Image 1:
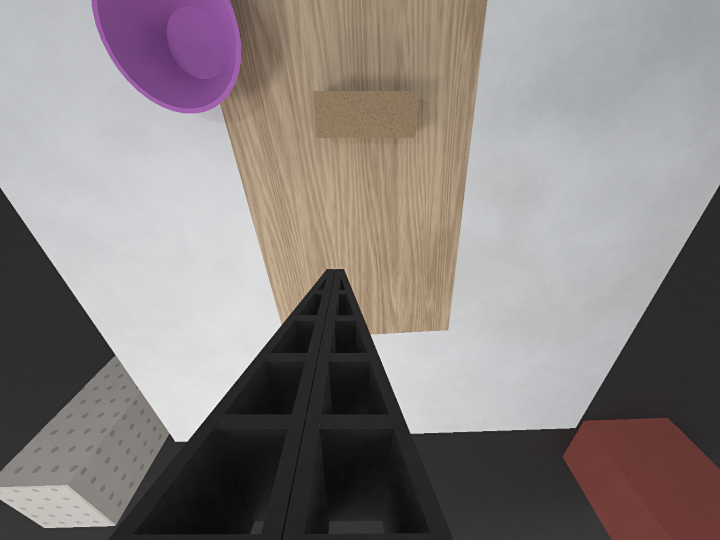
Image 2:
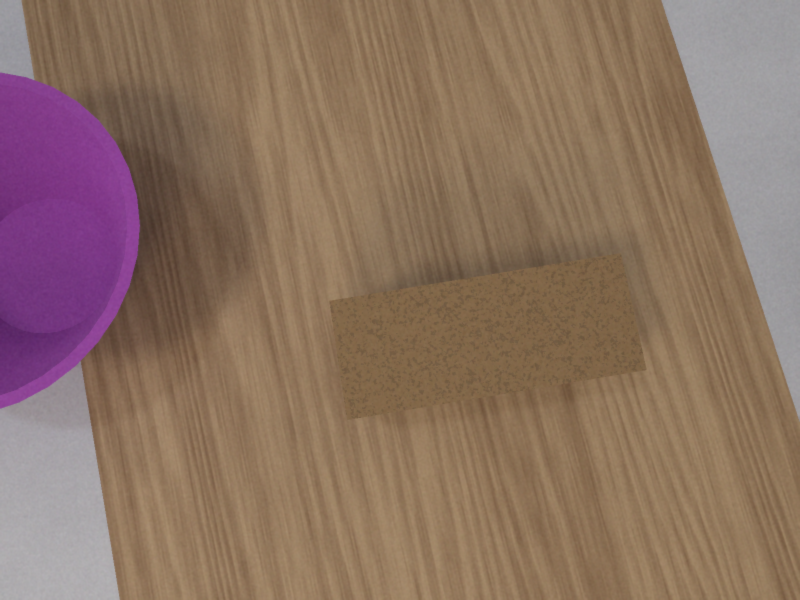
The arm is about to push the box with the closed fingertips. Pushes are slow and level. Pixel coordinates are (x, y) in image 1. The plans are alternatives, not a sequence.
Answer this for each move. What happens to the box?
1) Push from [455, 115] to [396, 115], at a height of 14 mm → It slides along with almost no turn.
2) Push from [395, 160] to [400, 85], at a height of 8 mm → It slides, and turns counterclockwise by about 50° (seen from above).
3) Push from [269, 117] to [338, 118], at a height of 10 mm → It slides along with almost no turn.
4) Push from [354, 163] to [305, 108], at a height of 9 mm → It slides, and turns clockwise by about 30° (seen from above).
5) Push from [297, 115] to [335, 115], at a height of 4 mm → It slides along with almost no turn.
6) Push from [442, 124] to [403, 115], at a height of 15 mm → It slides along with almost no turn.
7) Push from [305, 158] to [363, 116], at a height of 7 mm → It slides, and turns clockwise by about 25° (seen from above).
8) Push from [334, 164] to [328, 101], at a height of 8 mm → It slides, and turns clockwise by about 40° (seen from above).
